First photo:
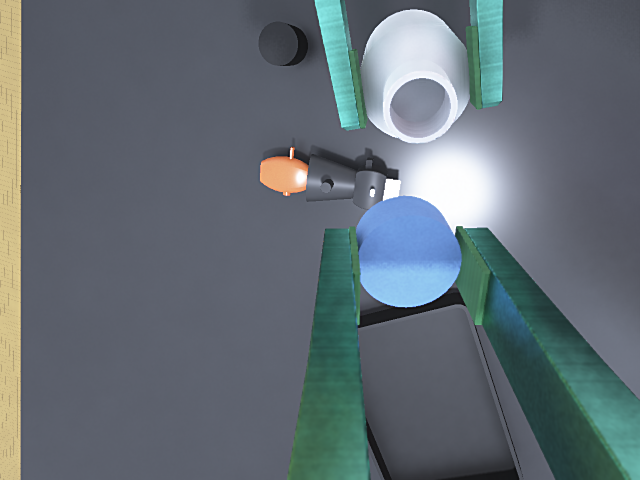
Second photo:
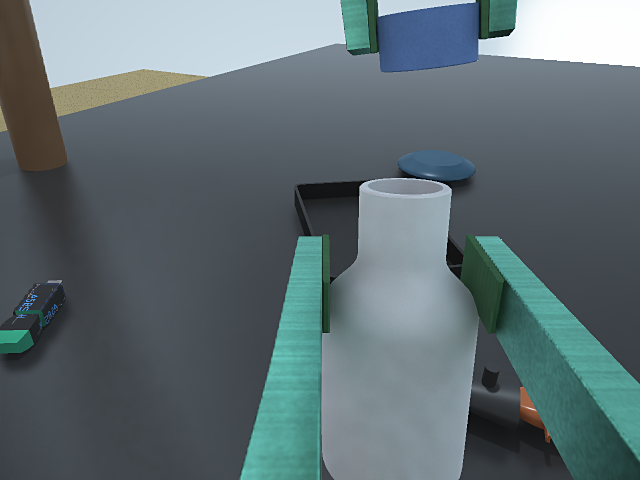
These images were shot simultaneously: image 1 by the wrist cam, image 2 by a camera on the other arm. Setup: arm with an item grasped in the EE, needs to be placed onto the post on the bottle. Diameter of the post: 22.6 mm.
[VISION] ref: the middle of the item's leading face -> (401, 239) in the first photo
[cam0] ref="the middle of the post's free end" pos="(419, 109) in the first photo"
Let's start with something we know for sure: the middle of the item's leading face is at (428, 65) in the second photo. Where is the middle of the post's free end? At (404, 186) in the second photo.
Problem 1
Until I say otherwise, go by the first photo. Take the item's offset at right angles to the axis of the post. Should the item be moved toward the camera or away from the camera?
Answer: toward the camera

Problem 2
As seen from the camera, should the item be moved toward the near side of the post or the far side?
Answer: near

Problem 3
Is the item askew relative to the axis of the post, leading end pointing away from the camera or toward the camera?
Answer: away
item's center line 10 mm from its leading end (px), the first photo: (406, 255)
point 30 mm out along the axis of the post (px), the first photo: (426, 141)
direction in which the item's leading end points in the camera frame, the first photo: [0.02, -0.43, 0.90]
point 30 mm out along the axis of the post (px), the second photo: (411, 57)
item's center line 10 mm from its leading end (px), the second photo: (427, 28)
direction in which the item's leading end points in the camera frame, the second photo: [0.12, 0.92, 0.38]
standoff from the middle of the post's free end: 29.1 mm
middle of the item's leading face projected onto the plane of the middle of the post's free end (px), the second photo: (421, 167)
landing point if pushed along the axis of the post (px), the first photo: (399, 196)
